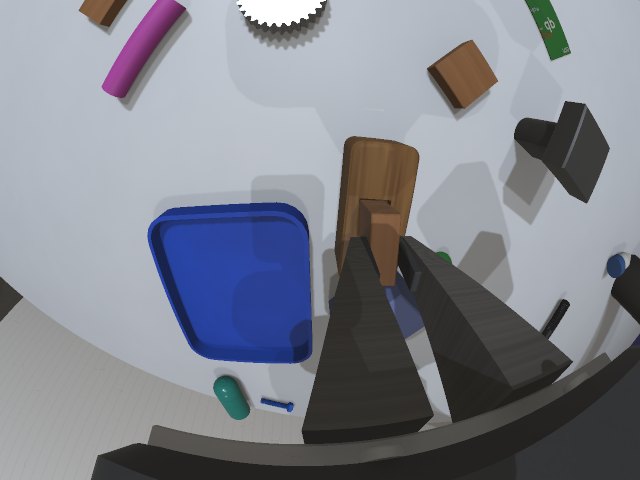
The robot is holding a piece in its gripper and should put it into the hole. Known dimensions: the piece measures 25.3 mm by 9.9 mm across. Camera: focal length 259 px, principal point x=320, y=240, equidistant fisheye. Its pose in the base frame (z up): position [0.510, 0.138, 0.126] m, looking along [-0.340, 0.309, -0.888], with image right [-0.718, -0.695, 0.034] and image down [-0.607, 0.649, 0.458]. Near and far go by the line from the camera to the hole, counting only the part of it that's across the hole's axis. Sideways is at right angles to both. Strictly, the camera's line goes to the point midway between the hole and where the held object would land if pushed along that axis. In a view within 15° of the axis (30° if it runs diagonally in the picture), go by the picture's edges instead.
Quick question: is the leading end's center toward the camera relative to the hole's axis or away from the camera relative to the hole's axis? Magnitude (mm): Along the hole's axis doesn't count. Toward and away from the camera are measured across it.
Toward, 2.2 mm

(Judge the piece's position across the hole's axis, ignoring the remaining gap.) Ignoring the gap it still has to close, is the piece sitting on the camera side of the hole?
Yes

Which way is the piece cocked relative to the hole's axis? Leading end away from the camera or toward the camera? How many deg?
Away, 11°

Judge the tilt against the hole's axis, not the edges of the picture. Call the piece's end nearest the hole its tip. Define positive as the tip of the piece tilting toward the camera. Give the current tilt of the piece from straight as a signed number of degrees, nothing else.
-11

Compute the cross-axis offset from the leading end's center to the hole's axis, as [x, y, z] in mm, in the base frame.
[-2.1, 0.8, 0.0]

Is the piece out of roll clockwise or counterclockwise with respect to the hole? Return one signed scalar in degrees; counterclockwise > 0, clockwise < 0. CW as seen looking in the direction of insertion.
+4

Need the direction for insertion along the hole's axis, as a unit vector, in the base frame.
[0.00, 0.00, -1.00]

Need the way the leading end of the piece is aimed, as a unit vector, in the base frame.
[-0.17, 0.08, -0.98]
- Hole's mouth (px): x=370, y=230
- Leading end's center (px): x=370, y=229
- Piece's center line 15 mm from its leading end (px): x=376, y=239
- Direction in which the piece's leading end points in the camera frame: [0.03, -0.30, 0.95]
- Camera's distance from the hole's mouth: 11.6 cm
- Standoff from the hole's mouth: 2.6 mm
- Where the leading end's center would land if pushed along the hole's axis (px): x=369, y=226
